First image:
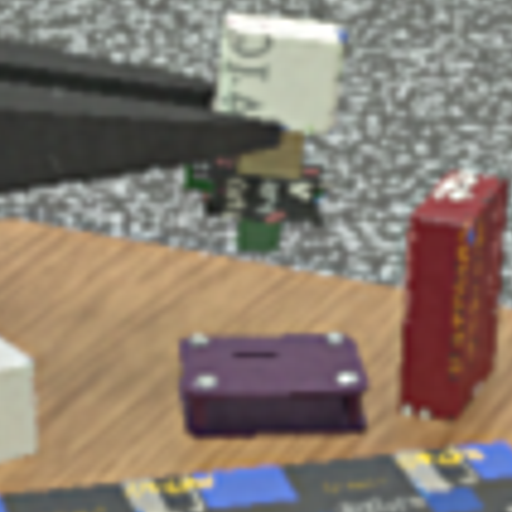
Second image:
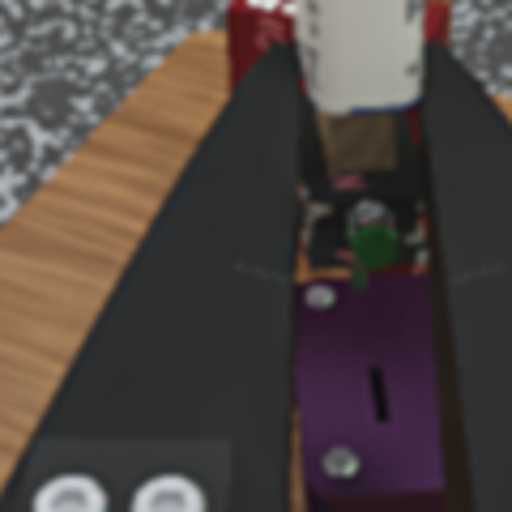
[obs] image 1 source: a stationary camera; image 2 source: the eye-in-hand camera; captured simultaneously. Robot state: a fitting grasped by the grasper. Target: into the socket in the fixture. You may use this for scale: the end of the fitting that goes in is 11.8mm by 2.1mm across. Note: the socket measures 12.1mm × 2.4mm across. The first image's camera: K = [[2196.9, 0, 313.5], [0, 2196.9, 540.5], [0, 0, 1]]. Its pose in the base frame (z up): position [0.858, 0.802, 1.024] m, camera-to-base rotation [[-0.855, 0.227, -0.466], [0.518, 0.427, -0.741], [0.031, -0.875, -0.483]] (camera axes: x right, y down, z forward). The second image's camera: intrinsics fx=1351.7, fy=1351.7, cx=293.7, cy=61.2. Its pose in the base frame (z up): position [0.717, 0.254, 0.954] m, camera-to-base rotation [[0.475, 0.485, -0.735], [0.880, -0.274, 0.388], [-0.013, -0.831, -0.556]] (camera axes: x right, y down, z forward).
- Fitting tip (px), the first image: (256, 250)
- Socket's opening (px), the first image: (254, 355)
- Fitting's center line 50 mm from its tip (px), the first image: (281, 65)
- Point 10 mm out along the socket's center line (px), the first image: (255, 320)
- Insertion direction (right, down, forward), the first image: [-0.03, 0.88, 0.48]
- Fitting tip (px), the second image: (354, 266)
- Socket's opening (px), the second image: (379, 393)
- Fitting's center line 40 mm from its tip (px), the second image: (355, 32)
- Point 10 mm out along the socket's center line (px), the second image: (380, 350)
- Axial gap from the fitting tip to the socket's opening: 28.0 mm
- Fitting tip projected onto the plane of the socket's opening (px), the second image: (352, 393)
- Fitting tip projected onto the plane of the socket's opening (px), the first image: (254, 348)
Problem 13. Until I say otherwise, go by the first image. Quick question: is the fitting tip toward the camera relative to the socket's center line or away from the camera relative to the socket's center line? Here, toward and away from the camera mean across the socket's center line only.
Away
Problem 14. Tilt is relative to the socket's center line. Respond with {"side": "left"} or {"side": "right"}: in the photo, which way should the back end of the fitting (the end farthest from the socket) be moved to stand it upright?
{"side": "left"}
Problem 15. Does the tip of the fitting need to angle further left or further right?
Further right
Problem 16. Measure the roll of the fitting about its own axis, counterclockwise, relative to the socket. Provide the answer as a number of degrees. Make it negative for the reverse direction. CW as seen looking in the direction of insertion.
1
